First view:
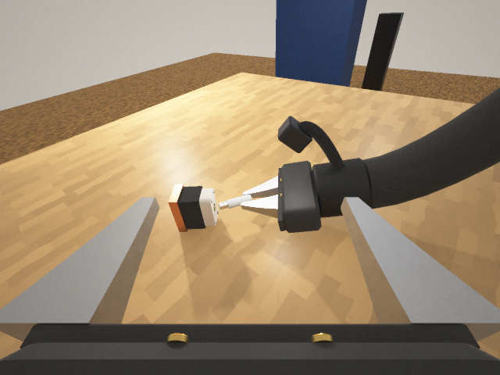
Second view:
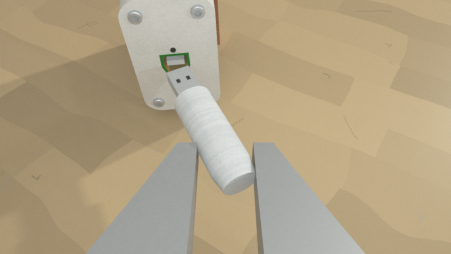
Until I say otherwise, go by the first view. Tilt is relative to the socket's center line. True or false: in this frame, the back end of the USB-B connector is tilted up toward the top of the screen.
True
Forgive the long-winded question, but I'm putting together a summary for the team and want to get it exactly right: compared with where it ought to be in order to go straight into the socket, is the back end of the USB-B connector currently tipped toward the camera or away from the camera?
Away
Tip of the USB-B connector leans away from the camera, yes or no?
No
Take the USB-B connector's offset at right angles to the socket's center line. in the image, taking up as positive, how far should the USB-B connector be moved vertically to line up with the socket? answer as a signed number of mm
-1 mm
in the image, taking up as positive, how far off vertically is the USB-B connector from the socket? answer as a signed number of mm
+1 mm
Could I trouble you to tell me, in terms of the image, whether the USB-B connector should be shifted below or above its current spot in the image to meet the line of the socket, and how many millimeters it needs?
Below, 1 mm
